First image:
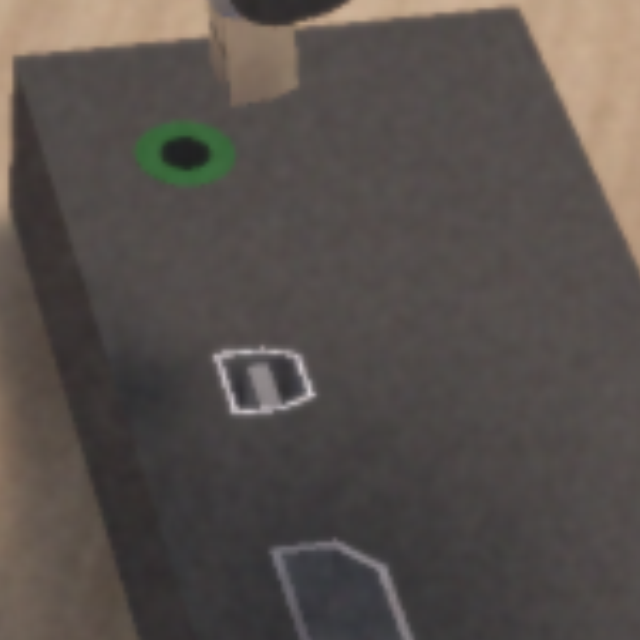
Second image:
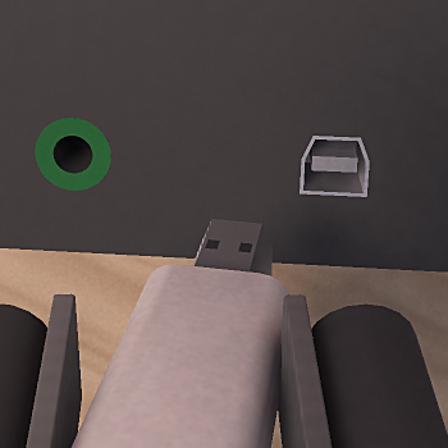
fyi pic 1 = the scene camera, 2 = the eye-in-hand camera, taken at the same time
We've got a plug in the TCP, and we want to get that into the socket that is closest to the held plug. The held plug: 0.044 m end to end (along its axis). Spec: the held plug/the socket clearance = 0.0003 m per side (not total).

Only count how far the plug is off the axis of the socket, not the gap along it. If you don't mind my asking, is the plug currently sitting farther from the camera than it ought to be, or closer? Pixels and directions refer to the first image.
farther
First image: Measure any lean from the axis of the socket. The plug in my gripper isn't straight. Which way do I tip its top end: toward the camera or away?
Toward the camera.
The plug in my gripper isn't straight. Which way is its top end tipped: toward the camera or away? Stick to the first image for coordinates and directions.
Away from the camera.
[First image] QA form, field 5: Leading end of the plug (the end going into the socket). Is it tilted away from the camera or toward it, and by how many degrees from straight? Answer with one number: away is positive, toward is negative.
-5.4°
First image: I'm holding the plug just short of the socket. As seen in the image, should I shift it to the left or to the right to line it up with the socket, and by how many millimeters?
To the right, 3 mm
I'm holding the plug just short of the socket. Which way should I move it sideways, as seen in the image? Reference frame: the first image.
Right.
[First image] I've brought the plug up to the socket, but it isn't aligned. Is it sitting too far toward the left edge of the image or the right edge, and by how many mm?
The left edge, 3 mm
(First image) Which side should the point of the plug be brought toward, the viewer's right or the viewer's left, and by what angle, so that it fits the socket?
The viewer's left, 7.4°
